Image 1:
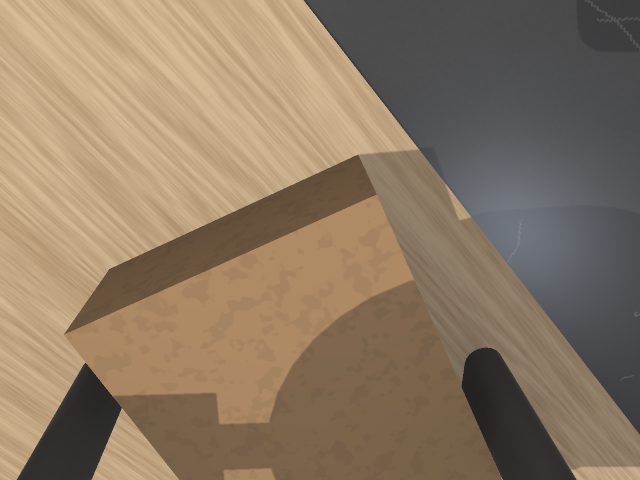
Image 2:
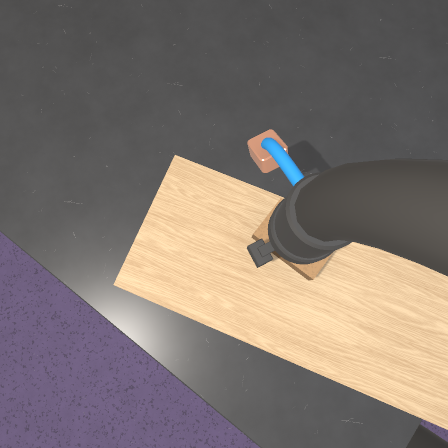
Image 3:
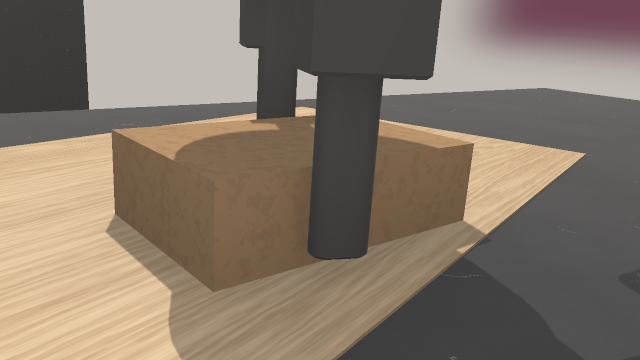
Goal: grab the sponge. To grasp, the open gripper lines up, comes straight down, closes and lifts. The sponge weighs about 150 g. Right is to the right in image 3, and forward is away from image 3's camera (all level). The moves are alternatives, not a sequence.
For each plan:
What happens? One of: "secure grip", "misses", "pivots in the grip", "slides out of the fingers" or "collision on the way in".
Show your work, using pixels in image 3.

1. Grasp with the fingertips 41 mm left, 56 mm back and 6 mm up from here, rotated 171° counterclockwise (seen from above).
Open fingertips: [157, 182] and [66, 323]
Their height above the table: 11 mm
Way in: a finger hits the sponge at [134, 128].
Answer: collision on the way in

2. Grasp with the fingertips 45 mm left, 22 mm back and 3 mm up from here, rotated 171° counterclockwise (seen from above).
Open fingertips: [173, 166] and [116, 261]
Their height above the table: 8 mm
Way in: clear.
The fingers overlap it by 20 mm from their tips.
They meet a corner or a slope.
That's too steep for friction to hold.
Answer: slides out of the fingers

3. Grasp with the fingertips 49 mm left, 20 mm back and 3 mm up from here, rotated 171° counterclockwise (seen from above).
Open fingertips: [163, 164] and [100, 255]
Their height above the table: 8 mm
Way in: clear.
The fingers overlap it by 20 mm from their tips.
They meet a corner or a slope.
That's too steep for friction to hold.
Answer: slides out of the fingers
